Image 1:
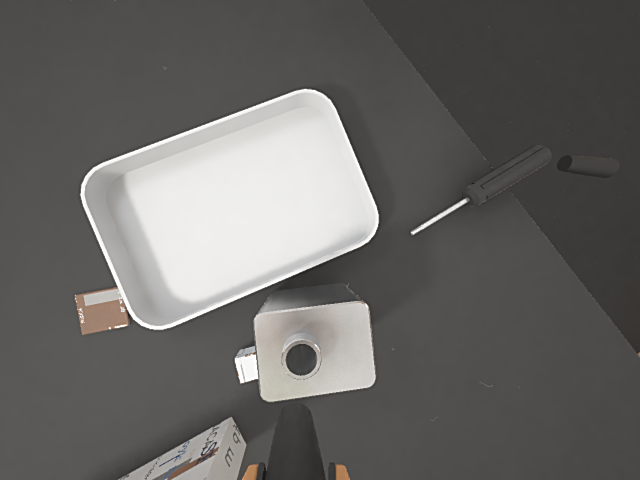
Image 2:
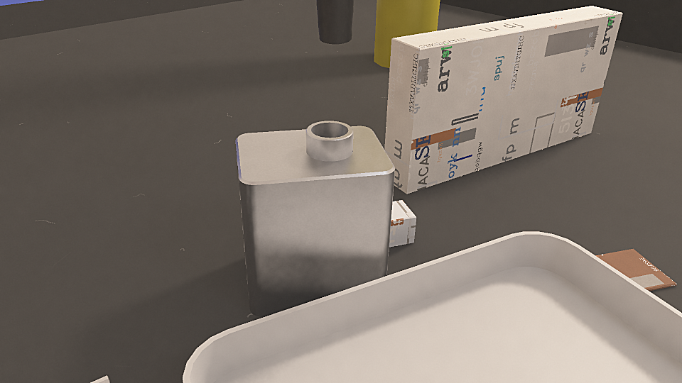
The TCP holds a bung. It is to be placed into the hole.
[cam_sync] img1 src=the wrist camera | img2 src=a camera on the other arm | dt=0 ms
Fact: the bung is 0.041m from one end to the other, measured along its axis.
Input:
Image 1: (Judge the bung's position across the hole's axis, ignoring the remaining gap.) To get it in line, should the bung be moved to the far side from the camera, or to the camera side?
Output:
To the camera side, 6 mm.
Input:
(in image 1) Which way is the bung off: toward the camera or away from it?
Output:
Away from the camera, 6 mm.
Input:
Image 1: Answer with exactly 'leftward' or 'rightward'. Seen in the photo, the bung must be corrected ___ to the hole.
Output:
rightward
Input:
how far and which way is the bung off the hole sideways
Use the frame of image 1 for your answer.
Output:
2 mm left
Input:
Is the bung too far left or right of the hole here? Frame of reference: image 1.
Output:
left
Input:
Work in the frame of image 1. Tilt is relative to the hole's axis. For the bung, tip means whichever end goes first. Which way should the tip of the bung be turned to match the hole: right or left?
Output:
Right
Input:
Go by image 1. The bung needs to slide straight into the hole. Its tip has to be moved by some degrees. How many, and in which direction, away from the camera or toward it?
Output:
6 degrees, toward the camera.
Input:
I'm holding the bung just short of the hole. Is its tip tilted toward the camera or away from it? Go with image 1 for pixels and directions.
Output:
Away from the camera.
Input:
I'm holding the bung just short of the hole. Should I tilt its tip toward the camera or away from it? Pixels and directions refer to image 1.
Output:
Toward the camera.
